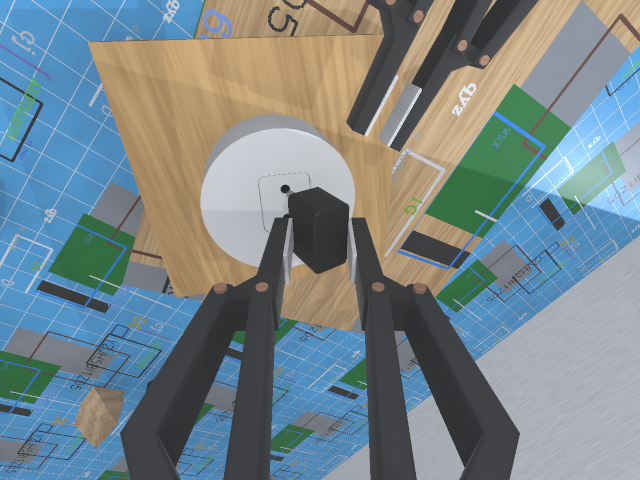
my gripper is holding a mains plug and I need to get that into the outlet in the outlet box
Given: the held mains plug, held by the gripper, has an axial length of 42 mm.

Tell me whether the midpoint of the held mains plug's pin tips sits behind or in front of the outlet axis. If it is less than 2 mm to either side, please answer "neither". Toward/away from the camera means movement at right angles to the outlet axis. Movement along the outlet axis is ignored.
neither

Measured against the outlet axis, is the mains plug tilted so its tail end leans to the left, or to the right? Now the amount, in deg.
20.5° right

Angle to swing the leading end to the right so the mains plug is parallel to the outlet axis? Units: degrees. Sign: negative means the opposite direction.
20.5

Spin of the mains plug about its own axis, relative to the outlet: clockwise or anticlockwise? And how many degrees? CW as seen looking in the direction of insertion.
1.0° clockwise

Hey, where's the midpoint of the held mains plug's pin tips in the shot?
(290, 208)

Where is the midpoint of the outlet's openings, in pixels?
(286, 203)

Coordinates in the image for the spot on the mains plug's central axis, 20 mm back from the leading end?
(308, 222)

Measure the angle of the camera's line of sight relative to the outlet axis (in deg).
27.0

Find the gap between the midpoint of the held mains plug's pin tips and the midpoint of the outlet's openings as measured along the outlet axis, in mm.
7

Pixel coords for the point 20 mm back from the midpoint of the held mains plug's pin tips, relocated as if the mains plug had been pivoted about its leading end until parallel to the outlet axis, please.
(295, 225)
